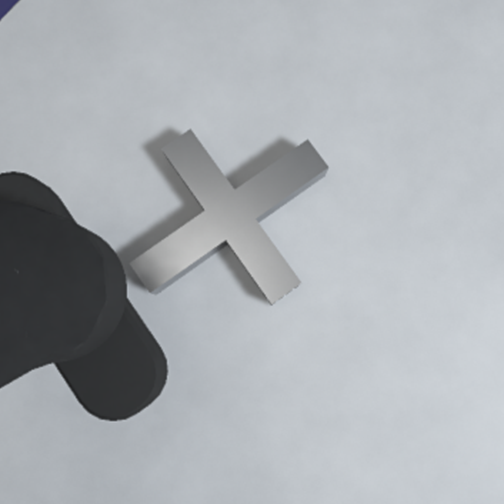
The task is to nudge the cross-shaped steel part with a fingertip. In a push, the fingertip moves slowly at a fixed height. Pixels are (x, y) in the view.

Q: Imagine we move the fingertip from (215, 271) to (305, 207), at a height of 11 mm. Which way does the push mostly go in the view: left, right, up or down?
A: right

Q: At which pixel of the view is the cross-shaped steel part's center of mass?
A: (231, 217)

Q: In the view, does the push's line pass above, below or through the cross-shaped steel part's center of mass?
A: Below it

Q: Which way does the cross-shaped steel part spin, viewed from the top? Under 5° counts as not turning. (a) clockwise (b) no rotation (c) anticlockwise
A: c
